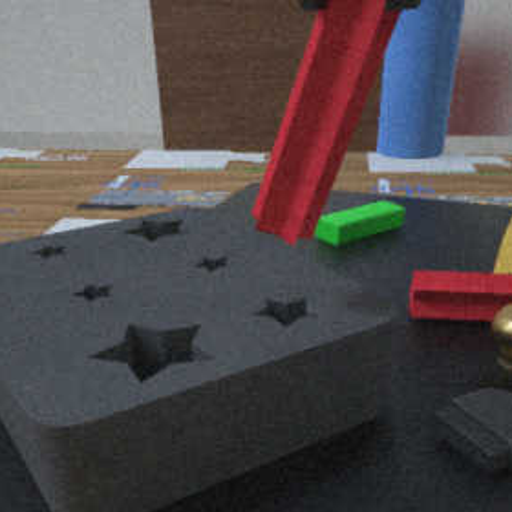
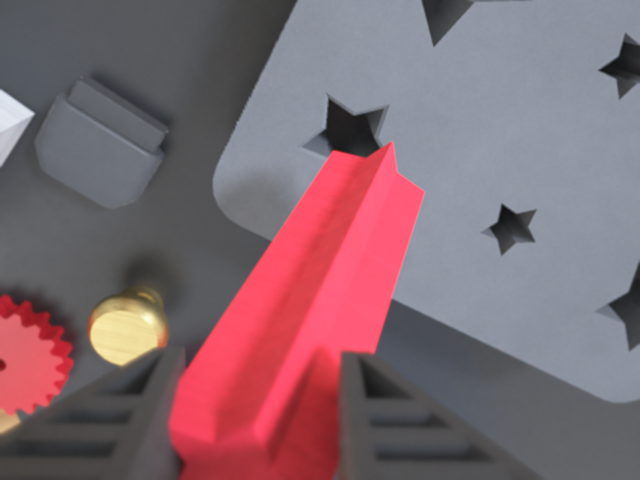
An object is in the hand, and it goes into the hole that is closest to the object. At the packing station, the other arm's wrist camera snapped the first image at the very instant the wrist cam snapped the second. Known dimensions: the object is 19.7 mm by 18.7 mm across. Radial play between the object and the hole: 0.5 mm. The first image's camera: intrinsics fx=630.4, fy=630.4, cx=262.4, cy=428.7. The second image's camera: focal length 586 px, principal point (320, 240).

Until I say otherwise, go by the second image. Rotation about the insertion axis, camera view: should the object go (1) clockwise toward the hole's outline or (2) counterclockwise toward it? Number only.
1

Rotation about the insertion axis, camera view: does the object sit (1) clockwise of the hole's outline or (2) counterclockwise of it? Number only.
2

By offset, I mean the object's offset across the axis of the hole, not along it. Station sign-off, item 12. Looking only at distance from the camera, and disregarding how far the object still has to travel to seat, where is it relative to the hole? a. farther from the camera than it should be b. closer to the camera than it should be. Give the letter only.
a

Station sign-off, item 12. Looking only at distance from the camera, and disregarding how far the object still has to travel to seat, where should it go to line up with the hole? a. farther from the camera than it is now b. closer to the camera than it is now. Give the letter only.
b

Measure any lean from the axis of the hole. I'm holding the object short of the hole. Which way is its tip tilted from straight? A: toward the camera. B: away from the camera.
A

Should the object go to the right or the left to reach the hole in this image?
The left

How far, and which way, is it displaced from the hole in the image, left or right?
3.0 mm right

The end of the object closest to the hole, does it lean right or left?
It leans right.

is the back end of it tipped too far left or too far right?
left
